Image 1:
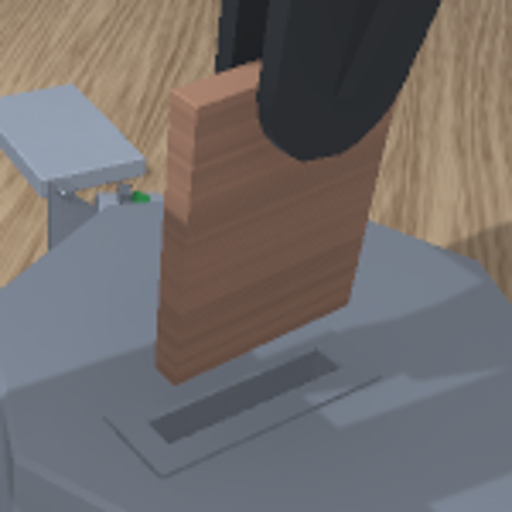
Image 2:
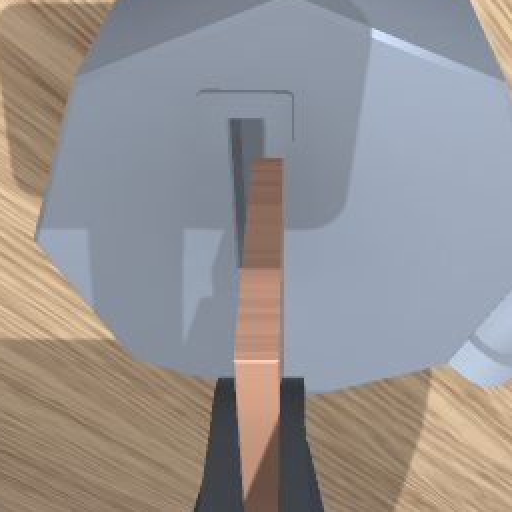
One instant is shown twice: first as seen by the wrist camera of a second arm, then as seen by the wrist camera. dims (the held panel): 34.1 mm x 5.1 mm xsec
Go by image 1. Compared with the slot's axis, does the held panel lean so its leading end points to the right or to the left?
right

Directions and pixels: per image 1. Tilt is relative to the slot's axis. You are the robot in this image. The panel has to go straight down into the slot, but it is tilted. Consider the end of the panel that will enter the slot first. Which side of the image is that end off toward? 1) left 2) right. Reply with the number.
2

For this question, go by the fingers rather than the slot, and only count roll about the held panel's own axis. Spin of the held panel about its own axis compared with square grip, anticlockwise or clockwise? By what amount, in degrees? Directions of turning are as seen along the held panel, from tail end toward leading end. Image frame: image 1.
0.0 degrees

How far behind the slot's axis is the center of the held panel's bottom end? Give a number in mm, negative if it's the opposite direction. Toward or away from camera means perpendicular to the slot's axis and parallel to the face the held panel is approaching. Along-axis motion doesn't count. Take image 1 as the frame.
4.7

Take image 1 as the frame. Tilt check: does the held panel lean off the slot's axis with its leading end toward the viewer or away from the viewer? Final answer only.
away

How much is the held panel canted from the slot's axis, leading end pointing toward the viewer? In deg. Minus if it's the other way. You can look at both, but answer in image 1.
-1.5
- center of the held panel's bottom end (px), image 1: (253, 336)
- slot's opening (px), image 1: (247, 391)
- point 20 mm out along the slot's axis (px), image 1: (271, 286)
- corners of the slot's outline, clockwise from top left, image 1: (148, 419), (318, 346), (340, 365), (169, 441)
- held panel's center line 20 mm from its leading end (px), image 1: (270, 224)
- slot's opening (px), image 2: (249, 201)
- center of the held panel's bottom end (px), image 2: (269, 239)
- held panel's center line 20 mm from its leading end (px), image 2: (265, 321)
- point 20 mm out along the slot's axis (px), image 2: (241, 279)
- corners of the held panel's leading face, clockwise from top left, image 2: (251, 157), (282, 157), (284, 310), (257, 310)
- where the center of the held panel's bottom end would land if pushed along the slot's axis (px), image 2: (270, 214)
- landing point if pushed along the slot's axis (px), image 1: (246, 371)

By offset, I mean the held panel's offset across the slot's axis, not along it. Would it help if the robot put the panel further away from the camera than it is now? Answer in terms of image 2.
No

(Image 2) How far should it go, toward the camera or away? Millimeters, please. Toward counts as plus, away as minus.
+2.5 mm
